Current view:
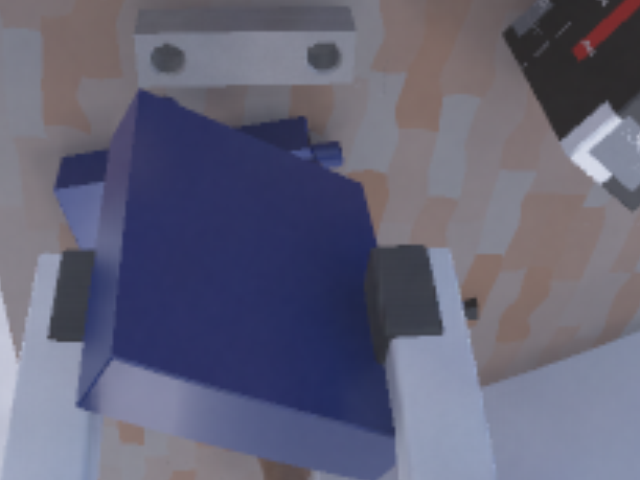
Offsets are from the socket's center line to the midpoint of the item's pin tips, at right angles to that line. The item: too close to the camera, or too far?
Too far
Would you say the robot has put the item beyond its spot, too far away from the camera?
Yes
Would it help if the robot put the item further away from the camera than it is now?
No
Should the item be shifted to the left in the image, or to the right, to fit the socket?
It should be shifted to the right.
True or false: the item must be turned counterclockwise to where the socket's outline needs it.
True
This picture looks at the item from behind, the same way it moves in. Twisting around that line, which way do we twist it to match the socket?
Counterclockwise.
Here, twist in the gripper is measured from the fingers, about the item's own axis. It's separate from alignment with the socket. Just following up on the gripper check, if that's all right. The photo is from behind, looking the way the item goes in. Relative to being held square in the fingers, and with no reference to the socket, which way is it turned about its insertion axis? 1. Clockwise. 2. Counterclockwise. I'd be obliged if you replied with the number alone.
1
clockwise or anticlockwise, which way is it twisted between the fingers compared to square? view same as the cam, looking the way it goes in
clockwise
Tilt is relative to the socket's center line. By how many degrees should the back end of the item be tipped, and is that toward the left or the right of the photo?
2°, toward the left.
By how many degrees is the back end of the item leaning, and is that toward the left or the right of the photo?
2°, toward the right.
